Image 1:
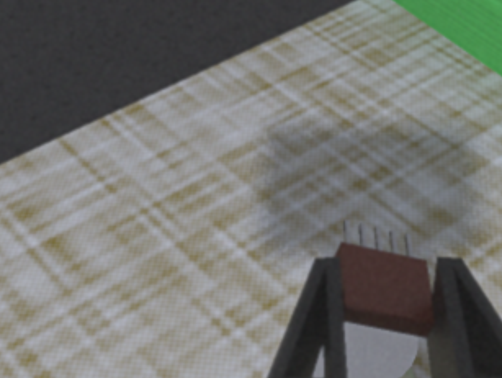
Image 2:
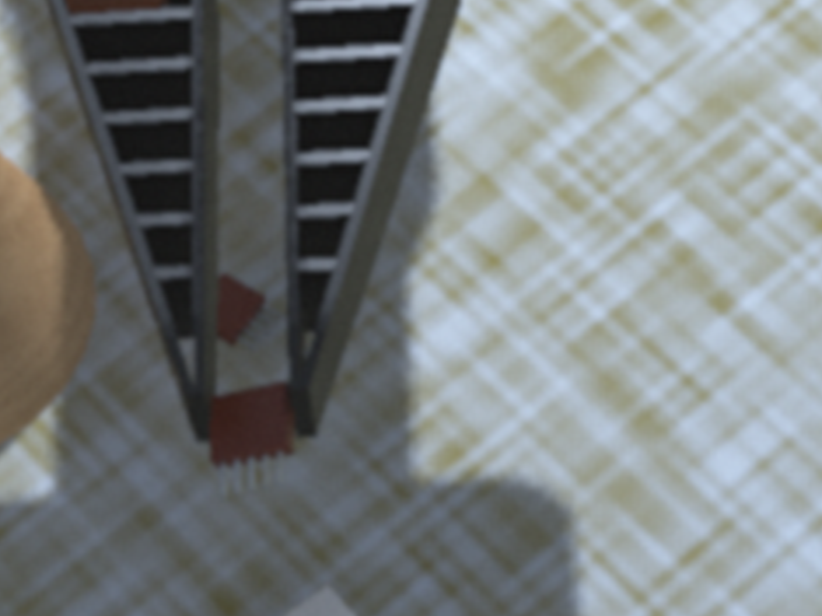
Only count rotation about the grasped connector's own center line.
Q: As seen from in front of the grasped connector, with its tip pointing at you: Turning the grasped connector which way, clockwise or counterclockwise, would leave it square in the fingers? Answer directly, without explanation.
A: clockwise
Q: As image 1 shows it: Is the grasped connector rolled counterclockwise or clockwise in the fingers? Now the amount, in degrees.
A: clockwise, 17.7°
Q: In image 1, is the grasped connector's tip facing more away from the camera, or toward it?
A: away
